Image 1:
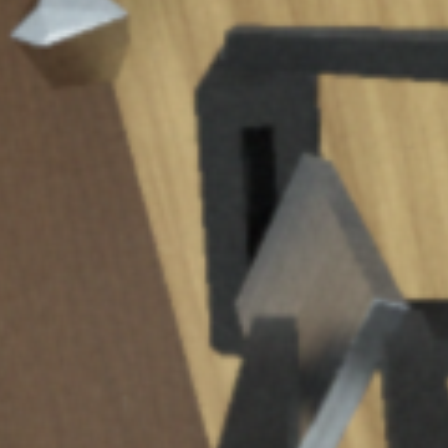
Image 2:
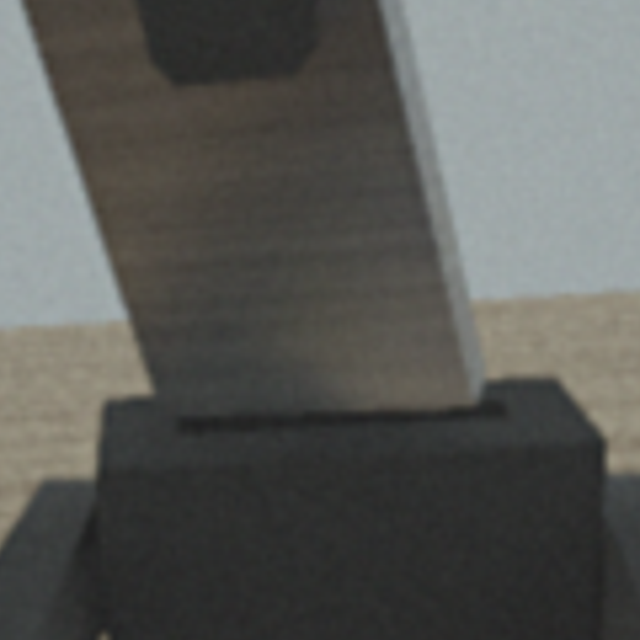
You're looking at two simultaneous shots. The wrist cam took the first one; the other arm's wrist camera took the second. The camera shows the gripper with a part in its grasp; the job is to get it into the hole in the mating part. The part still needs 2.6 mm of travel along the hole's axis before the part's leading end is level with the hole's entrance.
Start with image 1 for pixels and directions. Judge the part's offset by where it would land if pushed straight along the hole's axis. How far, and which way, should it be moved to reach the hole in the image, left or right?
3.3 mm left
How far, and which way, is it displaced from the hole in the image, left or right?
3.3 mm right
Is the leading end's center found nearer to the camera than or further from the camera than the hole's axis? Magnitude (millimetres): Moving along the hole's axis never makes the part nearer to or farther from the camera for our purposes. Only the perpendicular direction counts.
further, 1.6 mm
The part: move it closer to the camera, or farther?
Closer
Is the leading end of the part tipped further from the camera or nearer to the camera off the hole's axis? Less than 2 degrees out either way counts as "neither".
nearer
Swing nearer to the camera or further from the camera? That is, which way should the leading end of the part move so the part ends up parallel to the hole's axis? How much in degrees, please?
further, 12 degrees
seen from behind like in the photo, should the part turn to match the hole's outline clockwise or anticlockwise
anticlockwise
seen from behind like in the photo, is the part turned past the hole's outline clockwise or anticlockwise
clockwise
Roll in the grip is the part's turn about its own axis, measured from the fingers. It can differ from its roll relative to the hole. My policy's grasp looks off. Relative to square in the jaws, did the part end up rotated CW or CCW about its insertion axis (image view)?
CW
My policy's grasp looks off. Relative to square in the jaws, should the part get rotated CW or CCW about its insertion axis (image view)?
CCW
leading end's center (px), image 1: (282, 233)
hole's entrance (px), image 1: (261, 214)
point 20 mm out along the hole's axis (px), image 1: (253, 258)
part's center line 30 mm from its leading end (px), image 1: (331, 357)
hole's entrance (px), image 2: (344, 416)
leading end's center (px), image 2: (320, 397)
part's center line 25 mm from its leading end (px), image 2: (237, 103)
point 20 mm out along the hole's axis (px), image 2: (340, 168)
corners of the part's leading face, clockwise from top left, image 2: (180, 388), (487, 374), (475, 407), (160, 419)
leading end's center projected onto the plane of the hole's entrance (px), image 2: (321, 429)
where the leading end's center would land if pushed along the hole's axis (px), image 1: (282, 228)
